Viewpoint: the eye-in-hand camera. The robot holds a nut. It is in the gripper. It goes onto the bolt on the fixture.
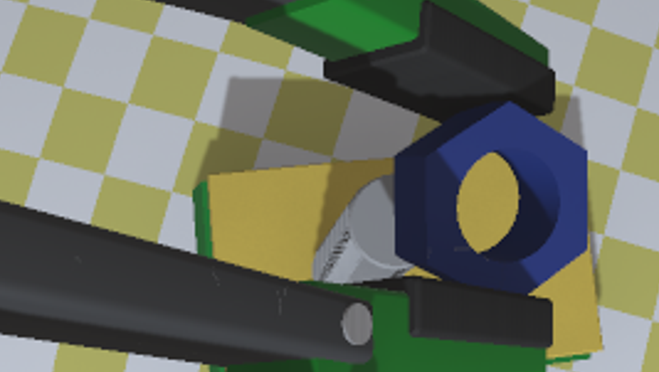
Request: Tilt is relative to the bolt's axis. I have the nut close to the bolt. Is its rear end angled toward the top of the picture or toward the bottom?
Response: Bottom
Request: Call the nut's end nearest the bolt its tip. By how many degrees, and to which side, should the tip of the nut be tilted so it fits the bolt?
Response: 9.9° to the right
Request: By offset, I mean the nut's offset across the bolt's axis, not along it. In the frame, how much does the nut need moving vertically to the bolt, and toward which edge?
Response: 2.1 mm, toward the bottom edge
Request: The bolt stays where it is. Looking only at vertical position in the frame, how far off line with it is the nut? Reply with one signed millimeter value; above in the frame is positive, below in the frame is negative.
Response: +2.1 mm
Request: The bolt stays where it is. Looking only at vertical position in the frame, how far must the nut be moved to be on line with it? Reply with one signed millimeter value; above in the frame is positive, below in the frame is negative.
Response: -2.1 mm
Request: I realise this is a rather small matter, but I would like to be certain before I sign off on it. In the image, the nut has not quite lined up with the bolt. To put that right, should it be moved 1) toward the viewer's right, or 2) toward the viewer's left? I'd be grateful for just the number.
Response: 2
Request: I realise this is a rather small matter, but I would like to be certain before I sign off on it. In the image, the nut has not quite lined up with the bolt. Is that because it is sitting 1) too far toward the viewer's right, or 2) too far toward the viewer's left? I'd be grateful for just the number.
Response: 1
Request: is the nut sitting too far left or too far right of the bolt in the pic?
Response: too far right
